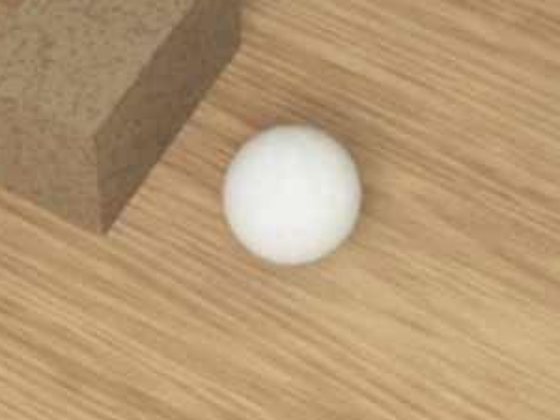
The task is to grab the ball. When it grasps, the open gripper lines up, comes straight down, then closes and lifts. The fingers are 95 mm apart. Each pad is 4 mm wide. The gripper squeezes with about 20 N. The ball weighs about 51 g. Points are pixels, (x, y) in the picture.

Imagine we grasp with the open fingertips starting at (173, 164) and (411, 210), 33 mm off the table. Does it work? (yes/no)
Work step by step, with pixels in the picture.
Way in: clear.
The fingers overlap it by 21 mm from their tips.
Width at the pads: 52 mm
Once gripped, the pads press on it about 10° from head-on.
Weight: about 51 g
Center of mass: (291, 194), 1 mm horizontally from the middle of where it's gripped
The pads can hold that.
Answer: yes
